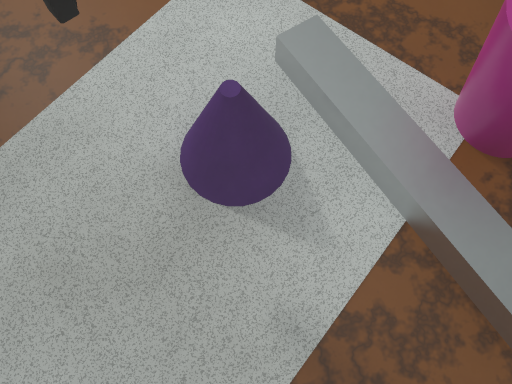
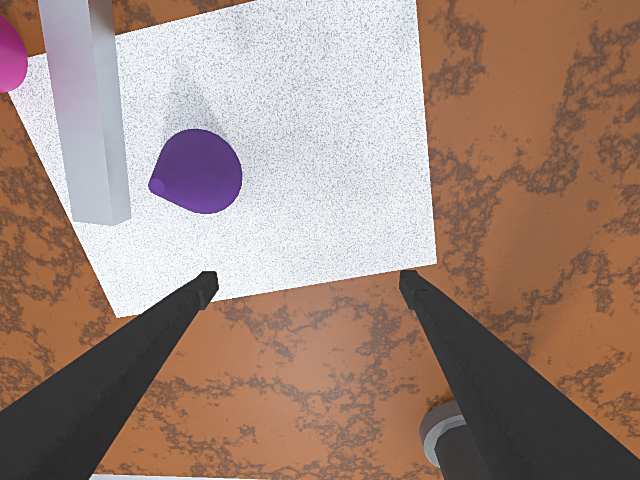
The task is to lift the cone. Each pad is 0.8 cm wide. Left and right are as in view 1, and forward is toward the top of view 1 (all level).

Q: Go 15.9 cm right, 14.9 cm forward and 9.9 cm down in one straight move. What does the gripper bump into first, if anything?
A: Nothing
